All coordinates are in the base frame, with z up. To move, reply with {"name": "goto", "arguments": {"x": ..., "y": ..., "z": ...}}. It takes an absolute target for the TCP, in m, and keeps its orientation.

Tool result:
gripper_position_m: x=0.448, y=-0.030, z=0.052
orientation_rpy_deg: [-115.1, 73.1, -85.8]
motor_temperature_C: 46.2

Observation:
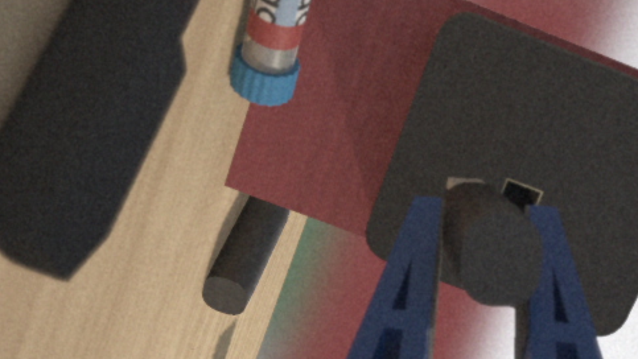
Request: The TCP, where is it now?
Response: x=0.448, y=-0.030, z=0.052
